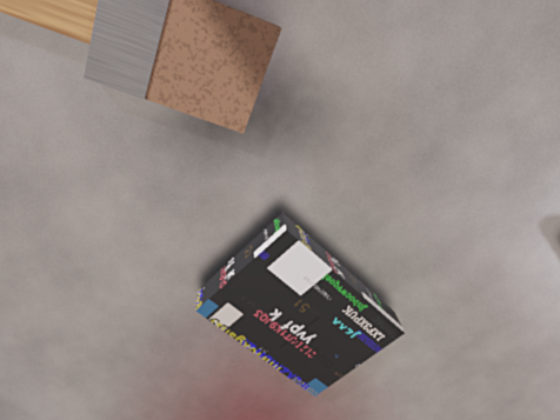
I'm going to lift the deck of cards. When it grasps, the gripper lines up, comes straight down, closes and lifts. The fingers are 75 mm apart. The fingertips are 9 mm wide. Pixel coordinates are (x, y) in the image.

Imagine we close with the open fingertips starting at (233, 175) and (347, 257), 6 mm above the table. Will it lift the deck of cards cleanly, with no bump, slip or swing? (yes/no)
no
